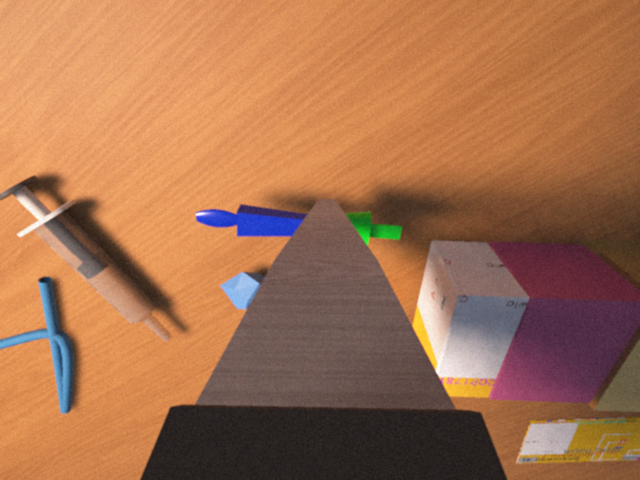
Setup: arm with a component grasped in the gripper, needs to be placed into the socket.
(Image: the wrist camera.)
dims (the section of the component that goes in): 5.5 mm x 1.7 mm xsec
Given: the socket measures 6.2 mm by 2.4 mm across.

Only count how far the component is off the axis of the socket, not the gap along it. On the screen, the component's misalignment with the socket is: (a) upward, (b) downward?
(a) upward
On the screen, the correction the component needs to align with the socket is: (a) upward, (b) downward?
(b) downward
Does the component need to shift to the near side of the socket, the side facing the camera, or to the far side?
far
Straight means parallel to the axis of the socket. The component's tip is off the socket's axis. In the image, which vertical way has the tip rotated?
Down
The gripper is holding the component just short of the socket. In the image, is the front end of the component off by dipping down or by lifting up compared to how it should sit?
down
